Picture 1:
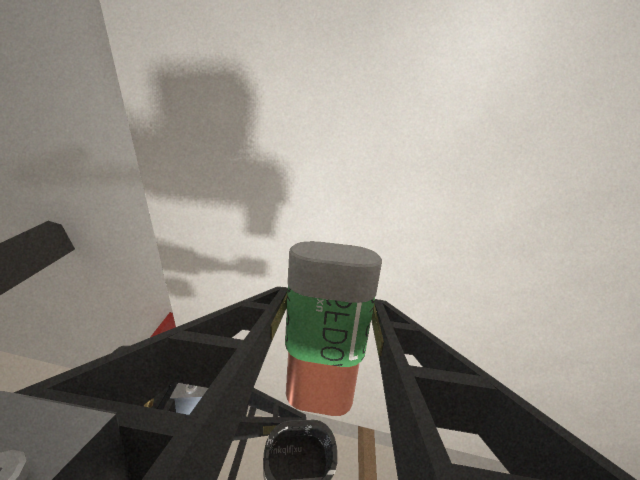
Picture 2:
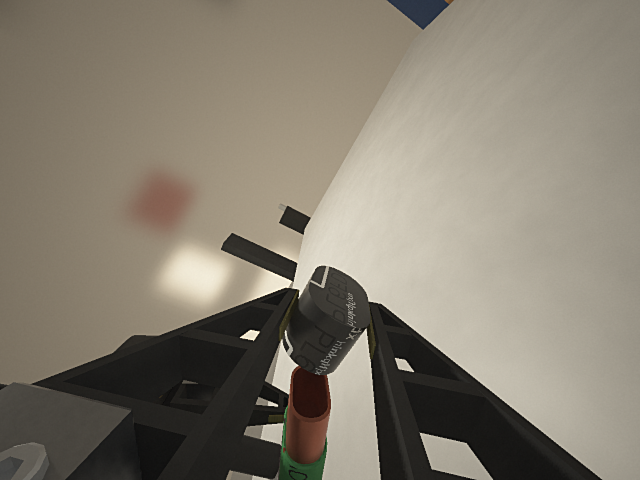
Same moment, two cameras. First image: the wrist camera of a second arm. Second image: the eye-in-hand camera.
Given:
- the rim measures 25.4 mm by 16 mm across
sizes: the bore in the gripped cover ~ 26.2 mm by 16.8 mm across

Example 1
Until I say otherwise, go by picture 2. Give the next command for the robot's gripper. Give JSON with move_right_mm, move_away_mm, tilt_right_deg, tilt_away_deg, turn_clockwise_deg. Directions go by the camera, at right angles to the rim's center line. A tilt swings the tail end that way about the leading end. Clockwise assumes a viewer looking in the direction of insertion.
{"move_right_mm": 1.3, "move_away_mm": 4.8, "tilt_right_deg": -21, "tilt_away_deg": 3, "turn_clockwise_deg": -13}

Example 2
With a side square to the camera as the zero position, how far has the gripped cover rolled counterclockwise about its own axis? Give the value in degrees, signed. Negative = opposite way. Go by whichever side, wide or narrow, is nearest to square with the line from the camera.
13

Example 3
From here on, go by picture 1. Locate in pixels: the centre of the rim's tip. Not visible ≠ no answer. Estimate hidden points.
[319, 391]

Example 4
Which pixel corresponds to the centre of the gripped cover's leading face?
[301, 452]

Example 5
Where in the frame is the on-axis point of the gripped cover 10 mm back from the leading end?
[299, 457]

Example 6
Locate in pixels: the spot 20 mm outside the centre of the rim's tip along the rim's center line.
[315, 430]

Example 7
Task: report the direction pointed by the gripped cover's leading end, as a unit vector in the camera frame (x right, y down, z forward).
[0.16, -0.80, -0.58]

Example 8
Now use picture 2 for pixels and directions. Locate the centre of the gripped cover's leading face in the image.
[313, 333]

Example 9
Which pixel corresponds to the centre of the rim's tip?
[310, 388]

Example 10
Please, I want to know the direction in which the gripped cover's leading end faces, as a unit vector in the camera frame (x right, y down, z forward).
[-0.45, 0.83, 0.31]

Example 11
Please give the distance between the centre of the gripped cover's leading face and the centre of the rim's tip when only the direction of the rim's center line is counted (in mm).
30.5

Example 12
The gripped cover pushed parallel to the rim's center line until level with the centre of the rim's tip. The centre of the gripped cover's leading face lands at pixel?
[305, 399]

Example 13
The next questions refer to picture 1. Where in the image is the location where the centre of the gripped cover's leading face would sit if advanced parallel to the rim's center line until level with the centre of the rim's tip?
[306, 394]

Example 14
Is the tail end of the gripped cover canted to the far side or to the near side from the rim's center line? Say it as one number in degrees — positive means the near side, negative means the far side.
-20

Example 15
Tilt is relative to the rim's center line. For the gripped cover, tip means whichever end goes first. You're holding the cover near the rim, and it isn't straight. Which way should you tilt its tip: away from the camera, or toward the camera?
away
